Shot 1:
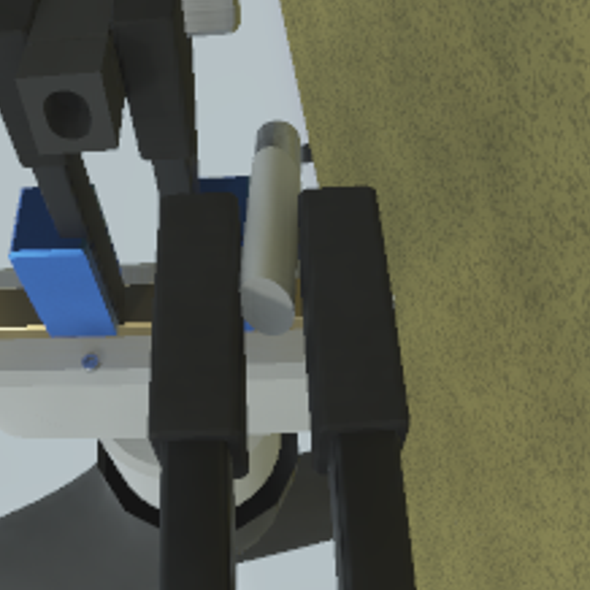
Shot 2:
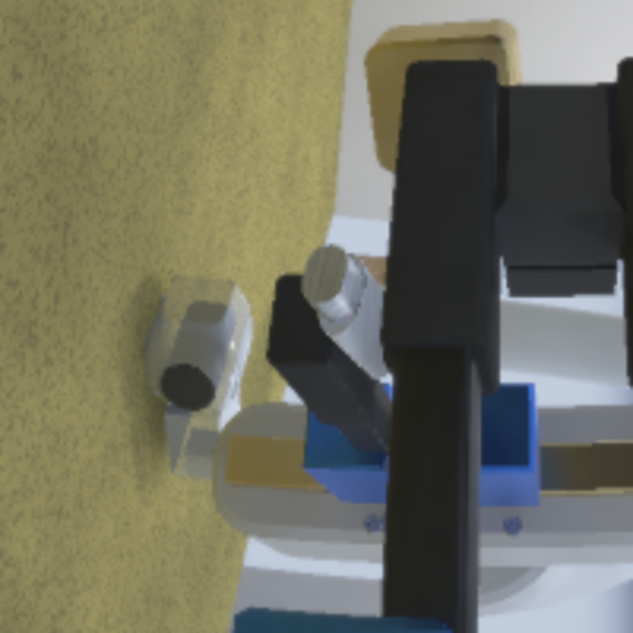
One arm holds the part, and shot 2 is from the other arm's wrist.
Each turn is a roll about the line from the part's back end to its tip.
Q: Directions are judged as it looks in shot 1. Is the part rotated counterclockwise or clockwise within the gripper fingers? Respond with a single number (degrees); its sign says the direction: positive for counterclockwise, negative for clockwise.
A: 8
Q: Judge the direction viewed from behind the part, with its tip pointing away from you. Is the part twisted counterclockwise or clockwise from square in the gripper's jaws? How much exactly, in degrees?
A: counterclockwise, 8°
